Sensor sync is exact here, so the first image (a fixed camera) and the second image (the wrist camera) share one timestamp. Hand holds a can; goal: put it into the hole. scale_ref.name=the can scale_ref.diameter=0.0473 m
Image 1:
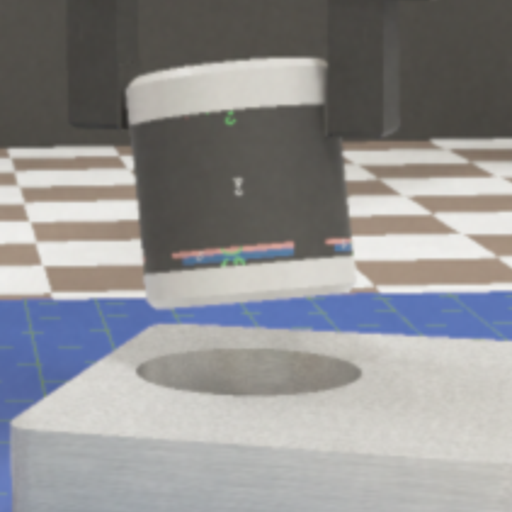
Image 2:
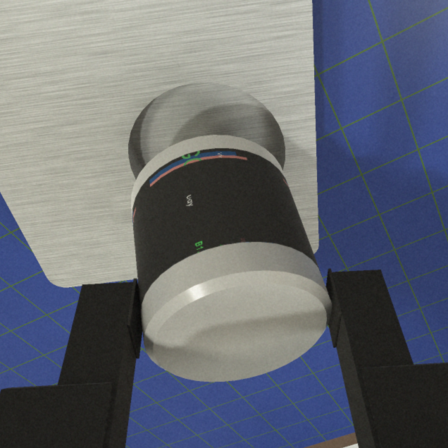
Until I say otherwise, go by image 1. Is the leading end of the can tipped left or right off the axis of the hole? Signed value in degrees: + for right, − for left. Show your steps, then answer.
Leading end at (251, 300)
50 mm back along its center line: (229, 80)
If it were straight, that would be at (250, 79)
The difference has a component of 20.7 px left
At about 4.47 px/mm, that's 20.7 / 4.47 = 4.6 mm
Its back end leans asin(4.6 / 50) = 5° that way, so its leading end points right
=> 5

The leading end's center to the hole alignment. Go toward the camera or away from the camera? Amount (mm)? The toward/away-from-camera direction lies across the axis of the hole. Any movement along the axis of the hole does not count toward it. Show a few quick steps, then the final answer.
Image 1: leading end at (251, 300), hole at (248, 371)
Image 2: leading end at (209, 195), hole at (207, 158)
Let g be the gap along the axis, d the offset away from image 1's camera, and s the offset to the right in image 1
s ≈ 0.9 mm
In image 1 it looks 15.7 mm out along the axis: 0.98 g + 0.21 d = 15.7
In image 2 it looks 11.1 mm out along the axis: 0.52 g + 0.78 d + 0.34 s = 11.1
Solving: g = 15.2 mm, d = 3.7 mm
=> toward, 3.7 mm

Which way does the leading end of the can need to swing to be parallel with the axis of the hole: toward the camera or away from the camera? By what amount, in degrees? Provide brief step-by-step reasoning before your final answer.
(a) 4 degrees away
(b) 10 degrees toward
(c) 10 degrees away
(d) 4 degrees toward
If it were straight, the can would be seen about 80° from end-on
It's seen about 90° from end-on
Its back end leans 90 - 80 = 10° away from the camera, so its leading end points toward the camera
=> c
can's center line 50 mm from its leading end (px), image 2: (240, 331)
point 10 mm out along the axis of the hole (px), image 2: (207, 175)
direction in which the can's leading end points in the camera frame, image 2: [-0.21, -0.77, 0.61]
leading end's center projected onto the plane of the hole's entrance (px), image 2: (209, 167)
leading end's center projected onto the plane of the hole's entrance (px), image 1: (252, 367)
